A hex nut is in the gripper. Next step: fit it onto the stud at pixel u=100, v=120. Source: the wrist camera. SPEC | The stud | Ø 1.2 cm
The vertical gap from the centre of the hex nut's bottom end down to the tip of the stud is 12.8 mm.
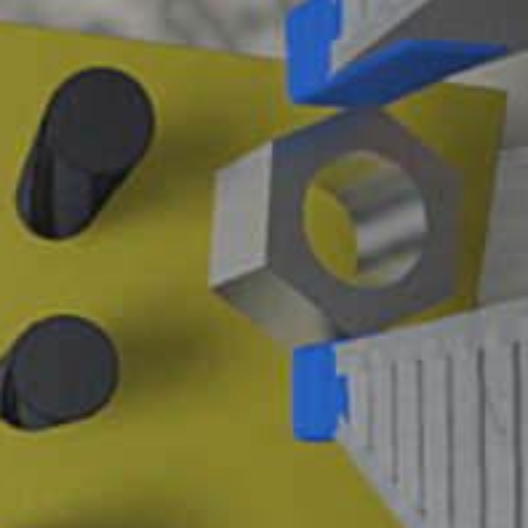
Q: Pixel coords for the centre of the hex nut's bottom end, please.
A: [301, 245]
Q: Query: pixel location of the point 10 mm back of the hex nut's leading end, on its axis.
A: [363, 219]
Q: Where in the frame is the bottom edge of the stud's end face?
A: [100, 174]
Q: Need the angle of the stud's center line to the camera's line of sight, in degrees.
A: 16
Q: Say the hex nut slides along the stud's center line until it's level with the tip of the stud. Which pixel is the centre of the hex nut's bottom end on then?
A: [265, 265]
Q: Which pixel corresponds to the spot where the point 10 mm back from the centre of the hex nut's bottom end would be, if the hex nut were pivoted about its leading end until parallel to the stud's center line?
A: [334, 227]
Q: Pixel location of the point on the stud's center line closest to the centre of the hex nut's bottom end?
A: [119, 86]
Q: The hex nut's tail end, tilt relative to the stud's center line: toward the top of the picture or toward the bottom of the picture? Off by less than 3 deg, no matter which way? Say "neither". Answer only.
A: Up
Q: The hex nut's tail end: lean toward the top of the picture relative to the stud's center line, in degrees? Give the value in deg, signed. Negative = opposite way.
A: 4
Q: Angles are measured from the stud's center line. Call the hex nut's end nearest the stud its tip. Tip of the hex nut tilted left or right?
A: Left
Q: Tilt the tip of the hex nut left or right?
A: Right
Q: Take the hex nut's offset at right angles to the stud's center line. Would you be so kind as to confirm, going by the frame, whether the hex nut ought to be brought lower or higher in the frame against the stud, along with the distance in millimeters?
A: Higher, 15.3 mm
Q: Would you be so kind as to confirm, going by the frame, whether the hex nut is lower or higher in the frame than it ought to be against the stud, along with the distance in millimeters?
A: Lower, 15.3 mm
